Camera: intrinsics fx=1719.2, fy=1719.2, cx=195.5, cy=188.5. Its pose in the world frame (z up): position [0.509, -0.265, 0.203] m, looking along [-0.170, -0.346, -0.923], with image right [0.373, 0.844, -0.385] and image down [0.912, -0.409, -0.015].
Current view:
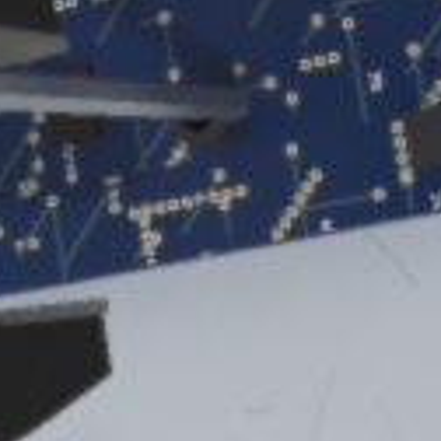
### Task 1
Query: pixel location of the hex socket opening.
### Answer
[196, 114]

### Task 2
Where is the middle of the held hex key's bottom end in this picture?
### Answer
[236, 103]

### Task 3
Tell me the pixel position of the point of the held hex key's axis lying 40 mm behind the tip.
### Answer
[44, 91]

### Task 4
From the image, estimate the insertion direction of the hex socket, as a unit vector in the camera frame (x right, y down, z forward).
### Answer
[0.39, 0.01, 0.92]

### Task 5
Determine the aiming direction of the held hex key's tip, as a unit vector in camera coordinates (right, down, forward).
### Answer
[0.48, -0.01, 0.87]

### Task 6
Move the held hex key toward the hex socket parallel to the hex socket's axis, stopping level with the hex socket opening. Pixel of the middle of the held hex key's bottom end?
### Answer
[248, 105]

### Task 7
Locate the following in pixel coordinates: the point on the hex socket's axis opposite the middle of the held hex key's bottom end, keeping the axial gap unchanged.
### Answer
[184, 112]

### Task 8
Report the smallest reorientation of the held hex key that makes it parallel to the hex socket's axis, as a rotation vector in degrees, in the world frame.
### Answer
[-6, 1, 0]

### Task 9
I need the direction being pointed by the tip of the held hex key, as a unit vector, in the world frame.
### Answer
[0.02, 0.11, -0.99]

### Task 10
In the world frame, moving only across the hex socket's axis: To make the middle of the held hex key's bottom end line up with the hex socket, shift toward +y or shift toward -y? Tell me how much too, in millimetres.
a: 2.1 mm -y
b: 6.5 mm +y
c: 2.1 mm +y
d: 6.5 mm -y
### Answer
d

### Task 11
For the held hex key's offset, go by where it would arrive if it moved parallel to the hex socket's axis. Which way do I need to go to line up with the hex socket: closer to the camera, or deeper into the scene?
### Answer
Deeper into the scene.

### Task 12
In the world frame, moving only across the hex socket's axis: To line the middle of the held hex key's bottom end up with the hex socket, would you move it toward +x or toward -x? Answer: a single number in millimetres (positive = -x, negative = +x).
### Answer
1.9

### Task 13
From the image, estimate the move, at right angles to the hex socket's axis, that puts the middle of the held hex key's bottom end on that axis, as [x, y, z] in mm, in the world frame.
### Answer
[-1.9, -6.5, 0.0]

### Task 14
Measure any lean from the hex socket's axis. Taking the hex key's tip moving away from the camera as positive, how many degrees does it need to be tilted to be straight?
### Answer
6°

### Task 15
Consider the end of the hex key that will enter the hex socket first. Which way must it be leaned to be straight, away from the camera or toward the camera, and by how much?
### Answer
Away from the camera, 6°
